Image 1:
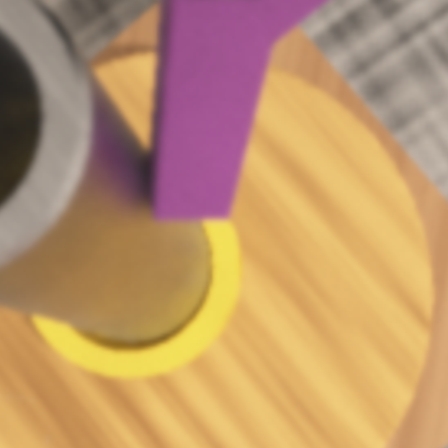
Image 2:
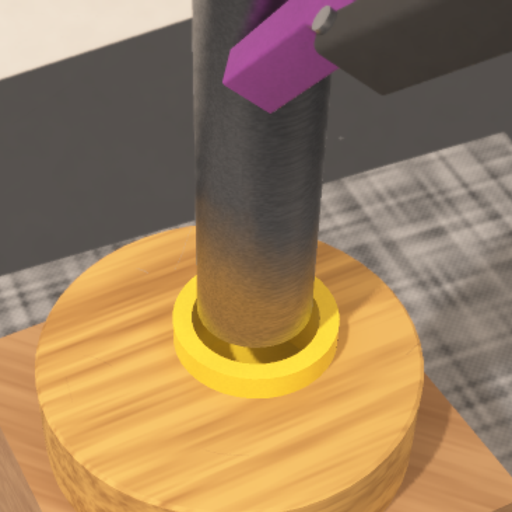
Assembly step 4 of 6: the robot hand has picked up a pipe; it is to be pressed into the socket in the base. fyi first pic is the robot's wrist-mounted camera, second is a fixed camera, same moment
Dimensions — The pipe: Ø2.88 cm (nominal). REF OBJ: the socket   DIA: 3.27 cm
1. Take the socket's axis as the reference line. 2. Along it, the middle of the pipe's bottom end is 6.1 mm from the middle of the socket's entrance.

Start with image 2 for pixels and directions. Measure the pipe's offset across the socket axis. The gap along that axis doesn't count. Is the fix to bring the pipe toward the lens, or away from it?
Away from the lens, 2 mm.

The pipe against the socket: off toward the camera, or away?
toward the camera

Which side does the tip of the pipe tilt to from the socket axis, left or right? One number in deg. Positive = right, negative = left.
0

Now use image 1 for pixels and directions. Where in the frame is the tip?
(133,264)

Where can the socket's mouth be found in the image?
(128,267)

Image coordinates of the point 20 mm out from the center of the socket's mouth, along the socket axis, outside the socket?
(111,256)

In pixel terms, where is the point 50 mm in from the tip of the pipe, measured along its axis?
(85,230)

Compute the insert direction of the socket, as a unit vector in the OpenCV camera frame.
[0.21, 0.01, 0.98]

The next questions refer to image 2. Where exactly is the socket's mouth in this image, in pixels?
(255,315)

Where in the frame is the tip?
(254,304)

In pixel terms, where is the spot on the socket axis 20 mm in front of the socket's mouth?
(257,259)

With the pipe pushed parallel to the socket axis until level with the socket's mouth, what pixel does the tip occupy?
(253,321)

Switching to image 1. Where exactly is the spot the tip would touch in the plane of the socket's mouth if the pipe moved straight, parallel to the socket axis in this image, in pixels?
(138,267)
